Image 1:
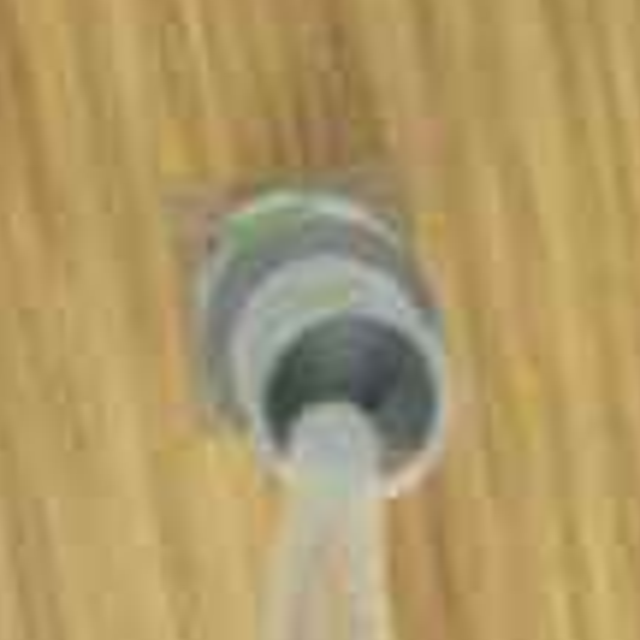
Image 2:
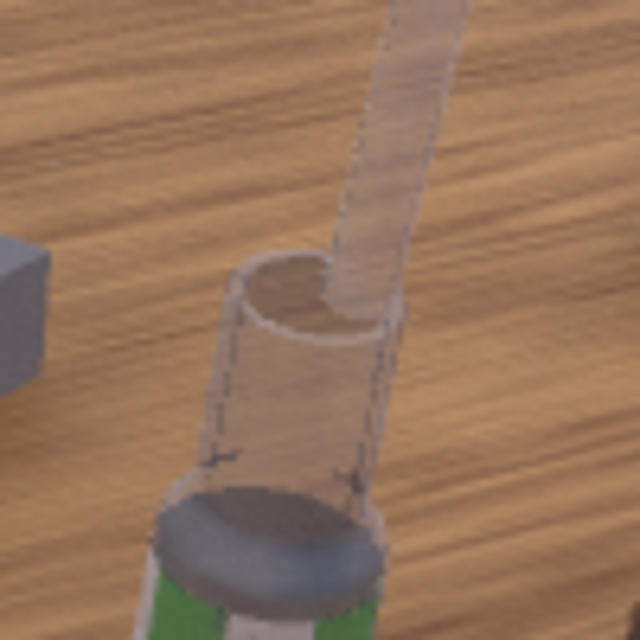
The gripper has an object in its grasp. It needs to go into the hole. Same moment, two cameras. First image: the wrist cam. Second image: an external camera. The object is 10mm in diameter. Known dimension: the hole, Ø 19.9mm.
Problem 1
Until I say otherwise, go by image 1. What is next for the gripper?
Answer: Tilt the object's back end 5.8° to the right, pivoting on its tip. Move the object 4.7 mm toward the top of the picture. Then guide it straight in.
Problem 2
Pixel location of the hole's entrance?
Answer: (351, 402)
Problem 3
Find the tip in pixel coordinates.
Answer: (332, 445)
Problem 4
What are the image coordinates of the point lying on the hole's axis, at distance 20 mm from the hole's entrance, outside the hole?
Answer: (370, 443)
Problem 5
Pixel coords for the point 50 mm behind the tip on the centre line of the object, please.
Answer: (329, 571)
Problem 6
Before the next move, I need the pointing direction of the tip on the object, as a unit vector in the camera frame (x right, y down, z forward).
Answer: [0.00, 0.01, 1.00]
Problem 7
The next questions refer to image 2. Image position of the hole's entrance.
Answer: (317, 296)
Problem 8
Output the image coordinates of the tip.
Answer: (357, 297)
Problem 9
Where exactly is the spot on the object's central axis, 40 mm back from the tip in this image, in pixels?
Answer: (418, 52)
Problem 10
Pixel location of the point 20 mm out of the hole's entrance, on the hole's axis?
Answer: (342, 167)
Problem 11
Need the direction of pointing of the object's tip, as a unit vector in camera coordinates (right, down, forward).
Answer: [-0.25, 0.81, 0.53]
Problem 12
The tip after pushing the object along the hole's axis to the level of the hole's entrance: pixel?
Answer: (356, 301)
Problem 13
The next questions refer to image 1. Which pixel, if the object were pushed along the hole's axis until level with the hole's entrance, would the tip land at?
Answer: (332, 444)
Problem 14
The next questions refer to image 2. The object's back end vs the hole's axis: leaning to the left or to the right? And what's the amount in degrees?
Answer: Right, 2.5°
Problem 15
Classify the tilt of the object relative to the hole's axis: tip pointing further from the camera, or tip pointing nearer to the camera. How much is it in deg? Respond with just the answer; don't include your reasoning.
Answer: Further, 5.3°
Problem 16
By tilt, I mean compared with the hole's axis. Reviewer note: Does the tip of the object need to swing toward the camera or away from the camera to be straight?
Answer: The tip needs to swing 5.3° toward the camera.
